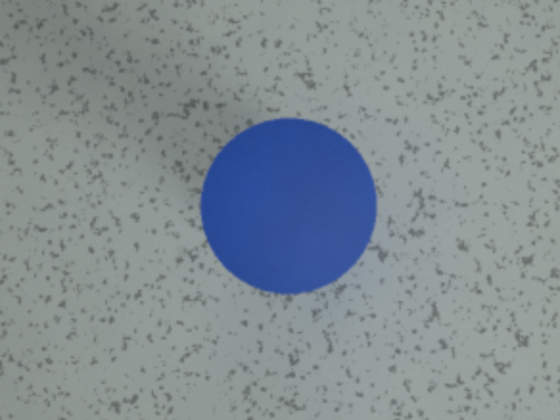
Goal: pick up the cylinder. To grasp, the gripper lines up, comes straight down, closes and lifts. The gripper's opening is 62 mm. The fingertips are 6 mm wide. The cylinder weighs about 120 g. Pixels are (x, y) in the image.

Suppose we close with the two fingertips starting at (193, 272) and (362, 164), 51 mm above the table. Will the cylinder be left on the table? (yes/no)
no
